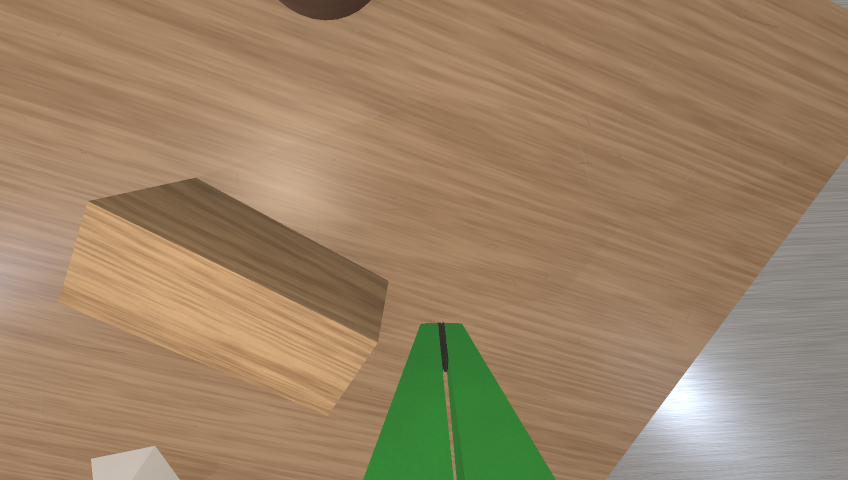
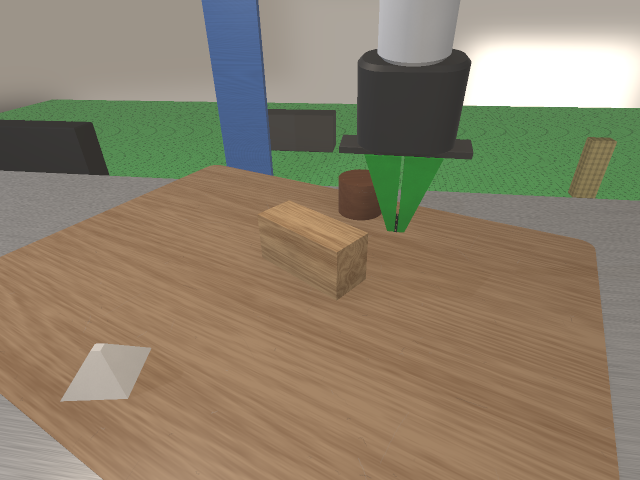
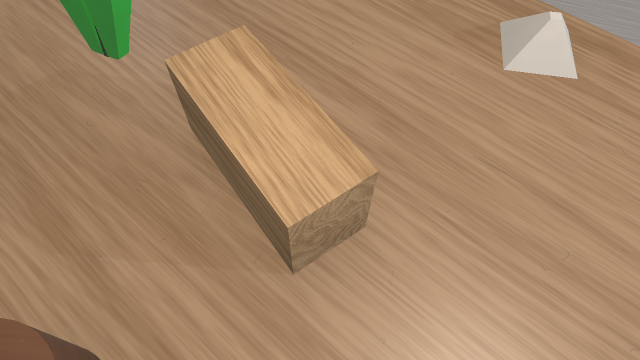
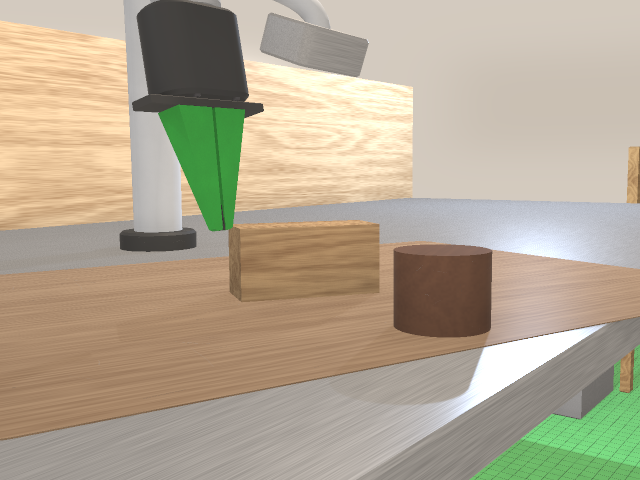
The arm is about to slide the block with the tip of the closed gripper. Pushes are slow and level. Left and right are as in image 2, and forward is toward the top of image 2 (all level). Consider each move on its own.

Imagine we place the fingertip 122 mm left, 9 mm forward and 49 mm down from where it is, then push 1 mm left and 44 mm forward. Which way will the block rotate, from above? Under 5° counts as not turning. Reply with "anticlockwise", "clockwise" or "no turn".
clockwise

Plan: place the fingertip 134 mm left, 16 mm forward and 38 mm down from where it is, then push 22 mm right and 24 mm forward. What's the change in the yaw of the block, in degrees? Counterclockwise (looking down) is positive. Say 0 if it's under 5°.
-18

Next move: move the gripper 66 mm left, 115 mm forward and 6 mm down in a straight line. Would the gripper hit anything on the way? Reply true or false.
false
